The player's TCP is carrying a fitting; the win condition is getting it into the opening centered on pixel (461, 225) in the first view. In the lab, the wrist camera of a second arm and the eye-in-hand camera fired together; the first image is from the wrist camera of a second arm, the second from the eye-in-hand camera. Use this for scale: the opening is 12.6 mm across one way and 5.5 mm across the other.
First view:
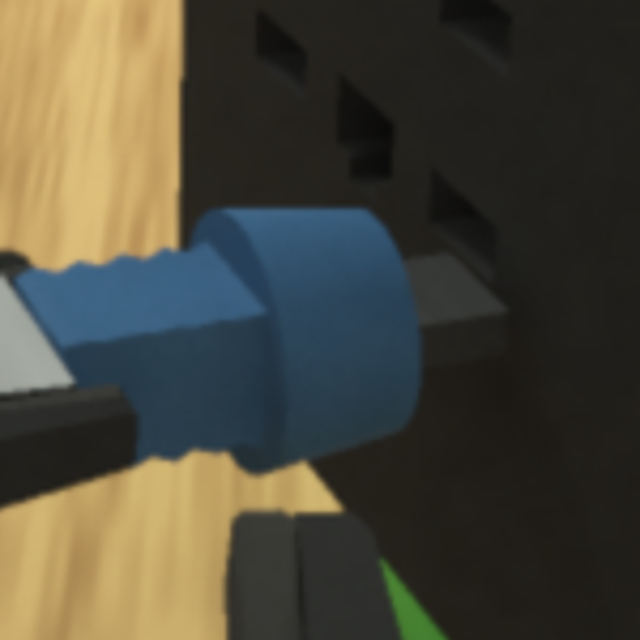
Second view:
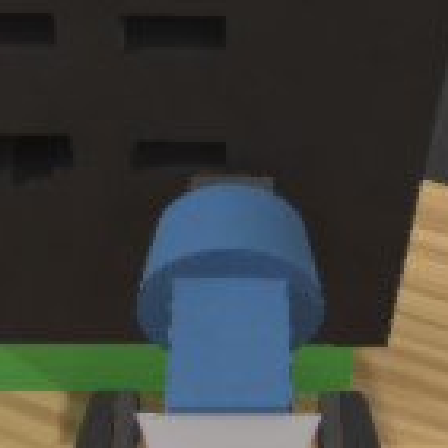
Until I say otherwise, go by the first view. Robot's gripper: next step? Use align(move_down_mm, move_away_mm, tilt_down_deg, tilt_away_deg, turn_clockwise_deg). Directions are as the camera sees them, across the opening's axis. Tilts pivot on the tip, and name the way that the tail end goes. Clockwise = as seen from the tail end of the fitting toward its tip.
align(-6.6, 4.5, 0, 0, 0)
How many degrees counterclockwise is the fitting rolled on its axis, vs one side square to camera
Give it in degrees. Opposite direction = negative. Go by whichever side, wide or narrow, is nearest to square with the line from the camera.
-31
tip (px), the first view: [478, 302]
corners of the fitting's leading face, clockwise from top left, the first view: [452, 255], [508, 310], [506, 351], [449, 294]
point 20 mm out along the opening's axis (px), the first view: [246, 258]
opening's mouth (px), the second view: [177, 157]
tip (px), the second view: [231, 186]
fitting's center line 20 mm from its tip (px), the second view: [230, 298]
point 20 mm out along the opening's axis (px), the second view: [169, 267]
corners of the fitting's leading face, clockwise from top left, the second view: [192, 175], [271, 176], [269, 196], [193, 195]
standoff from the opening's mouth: 1.8 mm
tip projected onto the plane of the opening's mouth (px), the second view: [231, 177]
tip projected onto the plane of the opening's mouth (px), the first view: [497, 299]
